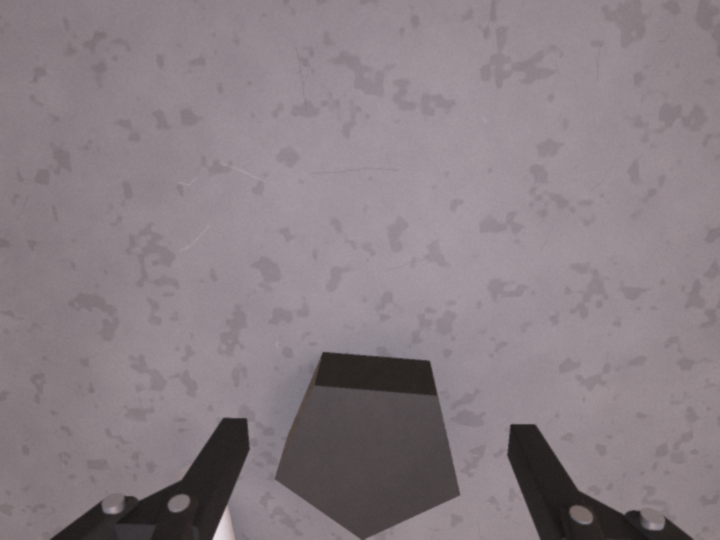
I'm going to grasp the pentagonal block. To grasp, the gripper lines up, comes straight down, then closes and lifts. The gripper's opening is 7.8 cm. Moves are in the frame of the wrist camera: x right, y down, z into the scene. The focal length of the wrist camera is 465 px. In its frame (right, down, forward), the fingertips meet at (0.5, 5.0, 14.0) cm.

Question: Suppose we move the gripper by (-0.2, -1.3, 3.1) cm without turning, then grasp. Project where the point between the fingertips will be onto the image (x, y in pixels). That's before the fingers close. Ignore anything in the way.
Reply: (368, 371)

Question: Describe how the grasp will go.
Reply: It's held firmly, and lifts cleanly.

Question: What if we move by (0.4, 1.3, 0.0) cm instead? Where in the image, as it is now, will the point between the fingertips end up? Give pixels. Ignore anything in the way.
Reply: (391, 481)

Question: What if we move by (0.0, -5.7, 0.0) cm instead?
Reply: (377, 249)

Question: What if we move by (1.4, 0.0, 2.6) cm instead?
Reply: (413, 411)
